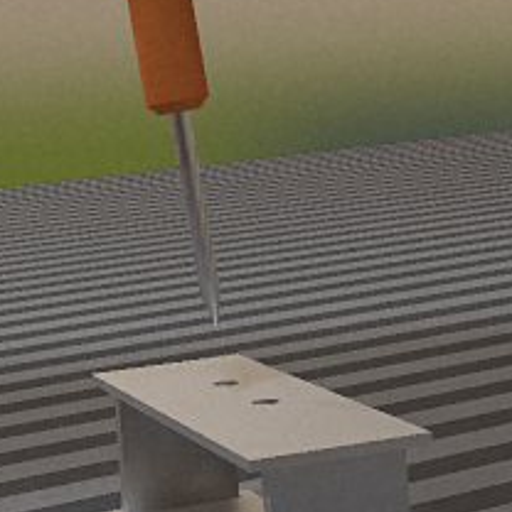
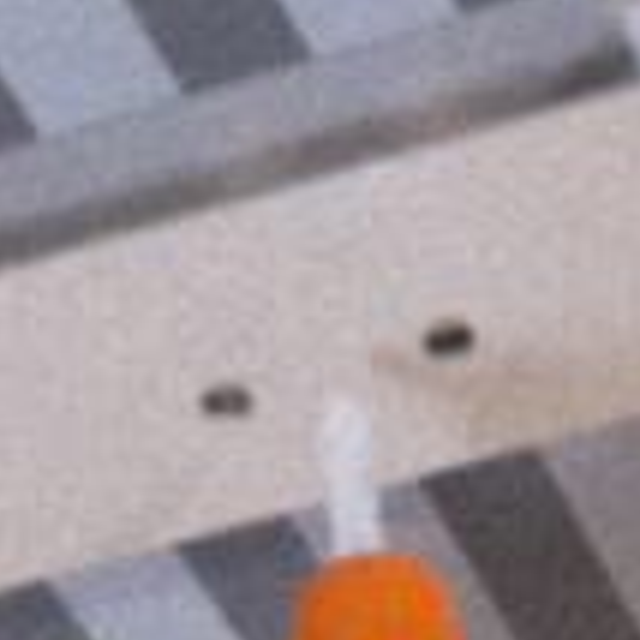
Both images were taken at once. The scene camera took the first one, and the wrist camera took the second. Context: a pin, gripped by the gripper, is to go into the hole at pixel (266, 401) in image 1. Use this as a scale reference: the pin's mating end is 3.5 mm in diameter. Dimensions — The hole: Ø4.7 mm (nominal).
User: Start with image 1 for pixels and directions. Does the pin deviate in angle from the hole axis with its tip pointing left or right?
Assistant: right

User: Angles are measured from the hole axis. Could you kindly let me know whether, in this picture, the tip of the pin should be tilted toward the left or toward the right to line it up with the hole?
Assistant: The tip should be tilted toward the left.

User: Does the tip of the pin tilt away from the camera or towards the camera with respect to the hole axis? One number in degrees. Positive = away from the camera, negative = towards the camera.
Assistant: -3

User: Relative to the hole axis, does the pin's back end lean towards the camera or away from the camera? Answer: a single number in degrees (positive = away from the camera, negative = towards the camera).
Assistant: 3

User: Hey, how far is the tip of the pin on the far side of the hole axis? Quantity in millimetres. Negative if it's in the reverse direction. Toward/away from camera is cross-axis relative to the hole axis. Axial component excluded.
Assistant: 9.2

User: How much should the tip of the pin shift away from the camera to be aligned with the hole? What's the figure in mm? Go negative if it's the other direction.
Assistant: -9.2

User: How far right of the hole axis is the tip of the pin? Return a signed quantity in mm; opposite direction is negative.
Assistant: -7.5

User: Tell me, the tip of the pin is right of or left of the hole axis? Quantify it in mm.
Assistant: left, 7.5 mm
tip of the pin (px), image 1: (216, 325)
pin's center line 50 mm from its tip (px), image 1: (166, 39)
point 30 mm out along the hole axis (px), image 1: (253, 222)
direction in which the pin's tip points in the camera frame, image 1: [0.17, 0.98, -0.07]
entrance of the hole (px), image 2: (226, 403)
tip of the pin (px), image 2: (336, 396)
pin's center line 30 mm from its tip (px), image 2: (362, 563)
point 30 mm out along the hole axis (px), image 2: (214, 593)
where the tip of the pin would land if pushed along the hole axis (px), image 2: (335, 328)
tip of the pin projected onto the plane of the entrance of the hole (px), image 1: (221, 394)

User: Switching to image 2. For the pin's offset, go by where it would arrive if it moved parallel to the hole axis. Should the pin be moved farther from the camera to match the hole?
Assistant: Yes

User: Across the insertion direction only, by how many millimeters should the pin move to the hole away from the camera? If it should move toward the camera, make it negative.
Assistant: +7.6 mm
